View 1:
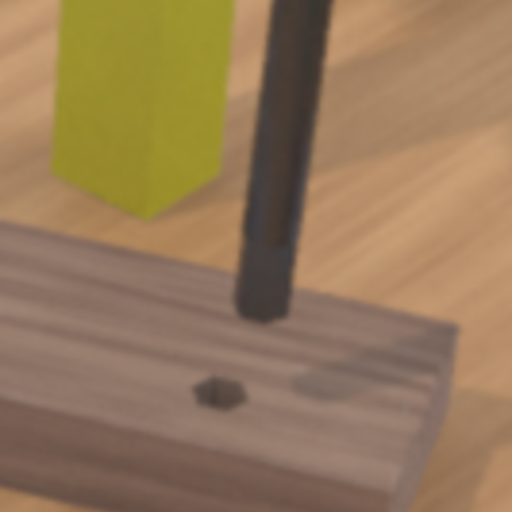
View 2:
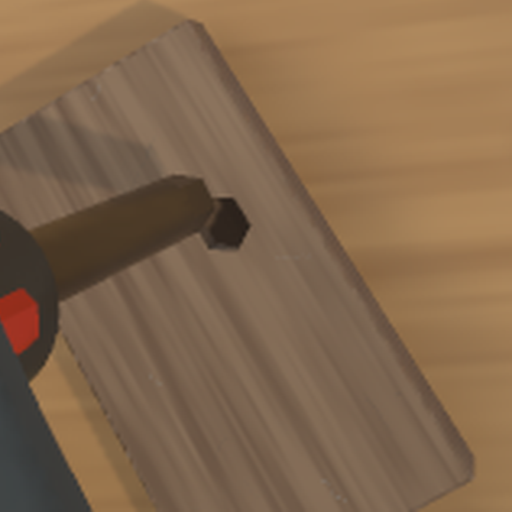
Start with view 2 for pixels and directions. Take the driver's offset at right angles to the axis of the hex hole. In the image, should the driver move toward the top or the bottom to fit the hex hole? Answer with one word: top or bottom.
bottom
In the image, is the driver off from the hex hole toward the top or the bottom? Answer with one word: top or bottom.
top
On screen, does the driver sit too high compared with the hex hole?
Yes
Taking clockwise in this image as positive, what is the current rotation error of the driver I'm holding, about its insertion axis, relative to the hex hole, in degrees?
+6°
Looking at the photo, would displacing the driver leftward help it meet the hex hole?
No
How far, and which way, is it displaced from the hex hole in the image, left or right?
1.9 mm left
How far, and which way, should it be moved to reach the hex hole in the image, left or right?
1.9 mm right
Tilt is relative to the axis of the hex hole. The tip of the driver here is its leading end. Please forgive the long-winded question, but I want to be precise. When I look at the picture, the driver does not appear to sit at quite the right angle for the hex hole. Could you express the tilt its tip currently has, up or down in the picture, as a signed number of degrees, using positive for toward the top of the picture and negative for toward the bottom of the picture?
+4°
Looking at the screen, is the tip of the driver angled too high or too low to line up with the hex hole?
Too high
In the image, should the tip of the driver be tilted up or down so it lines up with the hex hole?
down
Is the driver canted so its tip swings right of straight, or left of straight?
Right
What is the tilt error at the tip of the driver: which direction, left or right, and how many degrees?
Right, 7°
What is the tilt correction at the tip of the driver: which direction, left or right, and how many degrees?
Left, 7°
